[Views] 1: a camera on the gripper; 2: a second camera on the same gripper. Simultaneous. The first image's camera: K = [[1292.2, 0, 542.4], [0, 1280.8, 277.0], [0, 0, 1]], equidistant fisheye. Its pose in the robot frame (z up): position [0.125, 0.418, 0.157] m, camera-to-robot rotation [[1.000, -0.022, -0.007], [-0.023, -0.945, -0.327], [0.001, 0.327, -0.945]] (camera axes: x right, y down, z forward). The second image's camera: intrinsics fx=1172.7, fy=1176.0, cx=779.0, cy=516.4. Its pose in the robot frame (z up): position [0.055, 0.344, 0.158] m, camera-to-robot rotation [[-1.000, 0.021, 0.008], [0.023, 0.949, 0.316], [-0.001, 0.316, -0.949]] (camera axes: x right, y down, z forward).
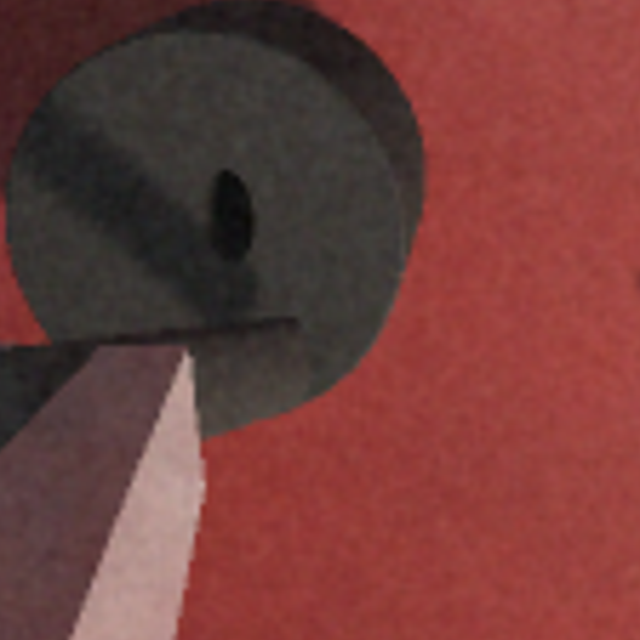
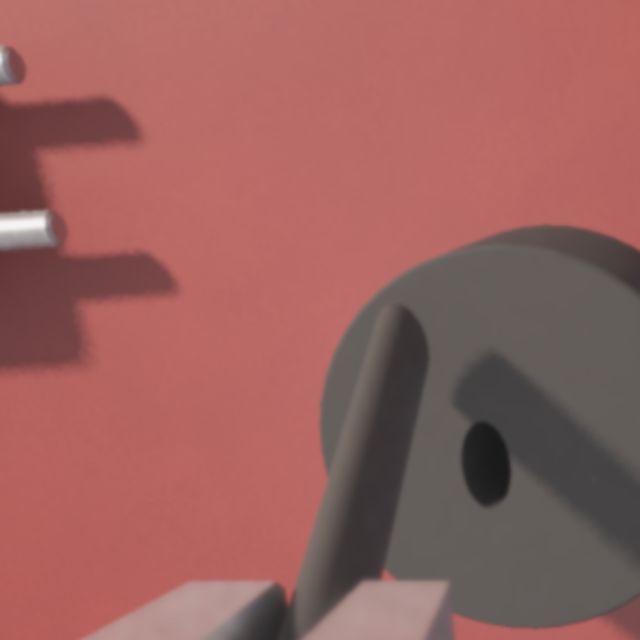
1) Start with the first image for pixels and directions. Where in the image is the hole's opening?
x=228, y=217

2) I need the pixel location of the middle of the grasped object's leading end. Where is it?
x=287, y=363

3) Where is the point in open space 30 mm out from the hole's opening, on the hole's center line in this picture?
x=150, y=315

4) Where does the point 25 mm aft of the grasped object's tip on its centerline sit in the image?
x=198, y=383

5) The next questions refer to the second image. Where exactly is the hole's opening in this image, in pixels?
x=486, y=465

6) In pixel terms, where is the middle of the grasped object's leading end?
x=402, y=346

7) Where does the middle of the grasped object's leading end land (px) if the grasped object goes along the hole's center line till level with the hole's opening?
x=417, y=338

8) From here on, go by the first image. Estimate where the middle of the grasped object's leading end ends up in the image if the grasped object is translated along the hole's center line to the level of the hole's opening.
x=296, y=344

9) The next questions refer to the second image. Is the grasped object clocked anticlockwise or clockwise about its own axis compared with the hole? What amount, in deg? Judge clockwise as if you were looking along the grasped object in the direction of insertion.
clockwise, 1 degree

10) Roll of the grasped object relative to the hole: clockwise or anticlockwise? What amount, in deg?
clockwise, 1 degree

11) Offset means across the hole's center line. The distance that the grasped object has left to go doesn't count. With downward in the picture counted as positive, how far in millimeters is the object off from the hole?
-14.8 mm

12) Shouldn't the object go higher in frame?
No

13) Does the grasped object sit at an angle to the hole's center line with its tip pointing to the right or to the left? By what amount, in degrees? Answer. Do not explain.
left, 7 degrees

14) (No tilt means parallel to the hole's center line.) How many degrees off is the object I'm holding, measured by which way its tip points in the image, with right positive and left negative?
-7°

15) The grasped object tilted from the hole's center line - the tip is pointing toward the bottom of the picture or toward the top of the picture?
up

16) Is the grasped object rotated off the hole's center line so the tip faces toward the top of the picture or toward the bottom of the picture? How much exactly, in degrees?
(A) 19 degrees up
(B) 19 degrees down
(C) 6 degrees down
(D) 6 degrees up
A

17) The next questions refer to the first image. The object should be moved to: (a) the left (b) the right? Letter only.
a

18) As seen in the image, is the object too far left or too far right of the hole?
Too far right

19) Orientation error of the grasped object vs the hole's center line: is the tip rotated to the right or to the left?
right
